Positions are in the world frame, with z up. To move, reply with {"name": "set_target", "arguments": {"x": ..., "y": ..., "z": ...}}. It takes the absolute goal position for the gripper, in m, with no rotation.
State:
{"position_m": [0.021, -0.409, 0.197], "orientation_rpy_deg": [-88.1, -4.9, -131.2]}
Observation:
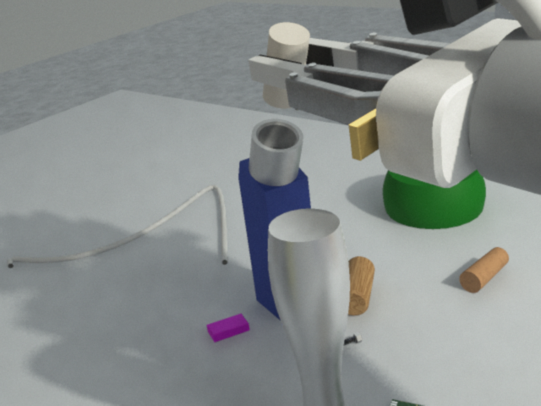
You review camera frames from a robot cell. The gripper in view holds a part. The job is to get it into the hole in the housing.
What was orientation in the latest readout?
[-88.1, -4.9, -131.2]
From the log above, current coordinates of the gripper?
[0.021, -0.409, 0.197]
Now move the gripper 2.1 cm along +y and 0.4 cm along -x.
{"name": "set_target", "arguments": {"x": 0.017, "y": -0.388, "z": 0.197}}
